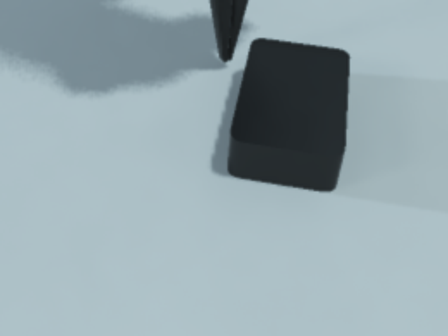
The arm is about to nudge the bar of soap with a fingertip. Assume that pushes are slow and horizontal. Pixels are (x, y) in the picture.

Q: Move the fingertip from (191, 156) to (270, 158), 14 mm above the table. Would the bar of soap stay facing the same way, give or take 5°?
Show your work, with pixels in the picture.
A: In the picture, it goes mostly right.
The center of mass is at (291, 109).
The push's line passes below the center of mass.
Pushing right, below the center of mass, turns it counterclockwise.
Answer: No
